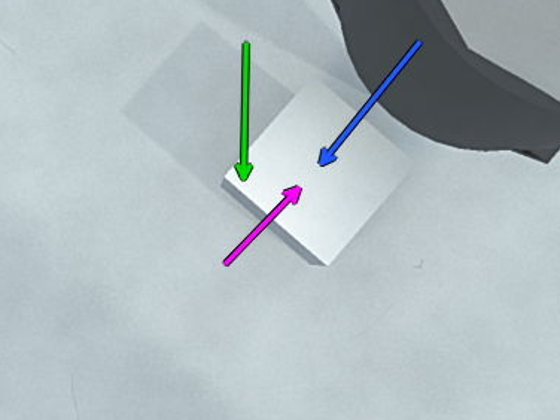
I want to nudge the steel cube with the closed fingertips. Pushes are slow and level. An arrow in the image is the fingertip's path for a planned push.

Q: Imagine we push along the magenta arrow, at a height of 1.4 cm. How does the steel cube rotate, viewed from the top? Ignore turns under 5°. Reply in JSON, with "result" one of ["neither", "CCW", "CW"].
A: {"result": "neither"}
